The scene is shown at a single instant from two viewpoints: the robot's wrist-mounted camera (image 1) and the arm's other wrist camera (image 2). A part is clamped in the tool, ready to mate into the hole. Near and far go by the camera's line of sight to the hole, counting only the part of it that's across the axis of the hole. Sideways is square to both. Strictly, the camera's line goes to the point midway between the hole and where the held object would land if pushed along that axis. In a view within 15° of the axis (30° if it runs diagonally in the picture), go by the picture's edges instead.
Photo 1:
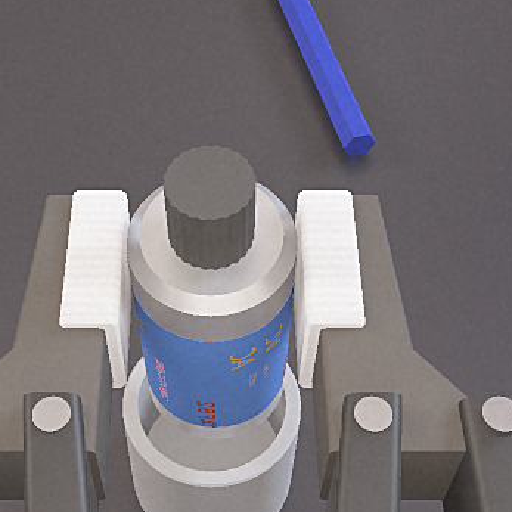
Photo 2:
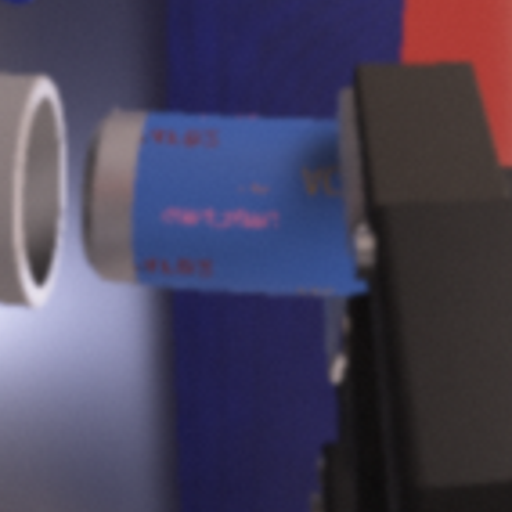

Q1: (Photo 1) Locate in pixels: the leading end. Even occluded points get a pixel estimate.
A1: (216, 379)
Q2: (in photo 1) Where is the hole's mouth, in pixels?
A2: (211, 401)
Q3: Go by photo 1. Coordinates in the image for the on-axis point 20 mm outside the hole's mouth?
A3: (211, 345)
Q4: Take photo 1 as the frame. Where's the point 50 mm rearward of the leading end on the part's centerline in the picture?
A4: (211, 222)
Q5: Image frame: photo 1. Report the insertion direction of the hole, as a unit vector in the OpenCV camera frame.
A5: [0.00, 0.61, 0.79]
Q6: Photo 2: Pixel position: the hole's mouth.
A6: (43, 192)
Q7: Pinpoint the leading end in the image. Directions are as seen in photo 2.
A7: (96, 194)
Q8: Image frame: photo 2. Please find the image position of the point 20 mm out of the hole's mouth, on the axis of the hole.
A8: (188, 198)
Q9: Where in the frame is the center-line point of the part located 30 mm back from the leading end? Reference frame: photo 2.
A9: (314, 207)
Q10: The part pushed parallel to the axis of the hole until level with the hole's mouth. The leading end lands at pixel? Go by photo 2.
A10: (45, 192)
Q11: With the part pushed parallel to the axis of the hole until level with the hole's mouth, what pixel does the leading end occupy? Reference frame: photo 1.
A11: (216, 398)
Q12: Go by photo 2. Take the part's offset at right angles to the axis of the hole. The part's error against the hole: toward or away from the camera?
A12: Away
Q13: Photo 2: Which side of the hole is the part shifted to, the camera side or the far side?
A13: The far side, 1 mm.
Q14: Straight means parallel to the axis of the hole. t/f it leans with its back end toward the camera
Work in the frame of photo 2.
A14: true
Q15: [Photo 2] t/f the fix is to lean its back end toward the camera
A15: false
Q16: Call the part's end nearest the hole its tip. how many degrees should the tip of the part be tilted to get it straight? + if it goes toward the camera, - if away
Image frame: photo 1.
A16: +3.5°
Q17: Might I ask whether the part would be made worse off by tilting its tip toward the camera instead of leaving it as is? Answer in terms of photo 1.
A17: No
